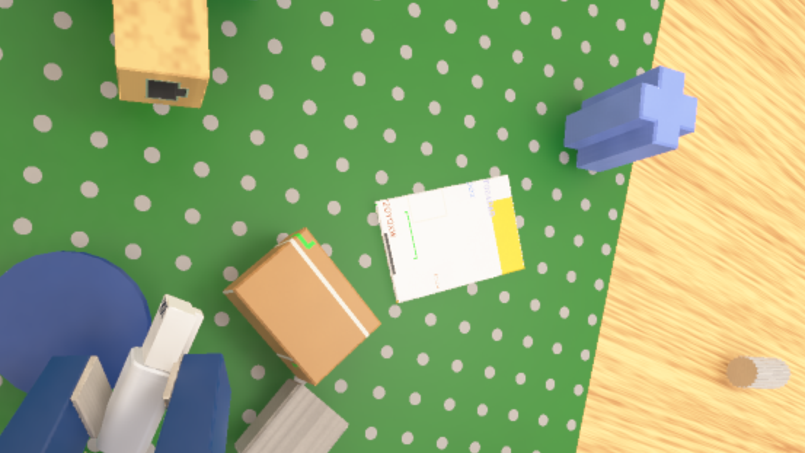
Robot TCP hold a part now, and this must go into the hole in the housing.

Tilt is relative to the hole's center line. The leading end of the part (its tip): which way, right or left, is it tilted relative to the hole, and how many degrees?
Right, 24°
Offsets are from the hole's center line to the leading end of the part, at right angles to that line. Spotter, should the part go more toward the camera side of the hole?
No
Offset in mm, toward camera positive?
14.8 mm
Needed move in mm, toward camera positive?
-14.8 mm
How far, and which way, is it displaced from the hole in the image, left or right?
2.2 mm right
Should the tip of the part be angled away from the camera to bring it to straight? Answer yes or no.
yes
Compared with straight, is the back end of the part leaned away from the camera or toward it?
Away from the camera
